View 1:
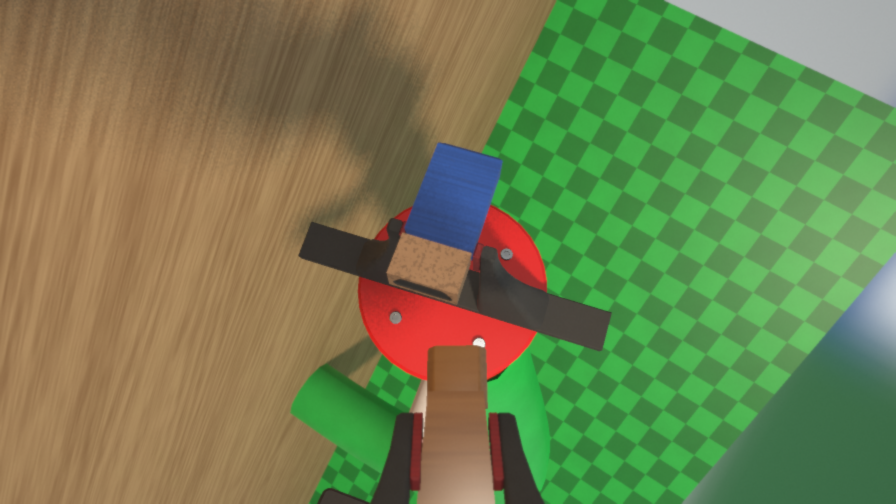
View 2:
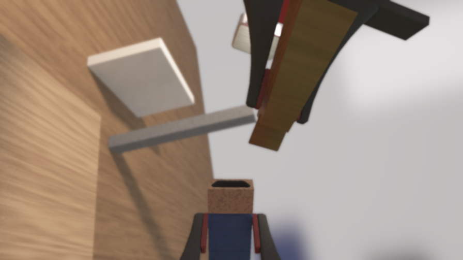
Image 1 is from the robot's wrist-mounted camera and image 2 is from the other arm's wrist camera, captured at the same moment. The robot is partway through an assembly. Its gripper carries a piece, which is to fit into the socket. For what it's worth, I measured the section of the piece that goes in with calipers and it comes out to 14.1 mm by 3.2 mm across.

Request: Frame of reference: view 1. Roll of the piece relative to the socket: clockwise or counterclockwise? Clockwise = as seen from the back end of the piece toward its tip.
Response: Counterclockwise
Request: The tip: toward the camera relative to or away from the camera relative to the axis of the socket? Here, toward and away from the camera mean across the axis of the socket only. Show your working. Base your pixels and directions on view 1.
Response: View 1: tip at [456, 346], socket at [422, 289]
View 2: tip at [262, 146], socket at [230, 183]
Let g be the gap along the axis, d the offset away from view 1's camera, and s the offset to the right in view 1
s ≈ 12.7 mm
In view 1 it looks 10.1 mm out along the axis: 0.95 g + 0.31 d - 0.01 s = 10.1
In view 2 it looks 16.6 mm out along the axis: 0.86 g - 0.51 d - 0.04 s = 16.6
Solving: g = 14.0 mm, d = -9.9 mm
Answer: Toward
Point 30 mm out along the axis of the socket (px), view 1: [382, 399]
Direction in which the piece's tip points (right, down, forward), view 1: [0.00, -0.93, 0.38]
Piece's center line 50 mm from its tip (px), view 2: [310, 33]
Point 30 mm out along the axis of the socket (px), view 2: [232, 117]
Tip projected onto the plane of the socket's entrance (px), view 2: [260, 174]
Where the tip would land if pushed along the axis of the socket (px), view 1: [473, 293]
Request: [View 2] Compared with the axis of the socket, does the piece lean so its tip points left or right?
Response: Left
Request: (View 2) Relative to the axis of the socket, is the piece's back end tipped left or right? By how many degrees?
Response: Right, 18°
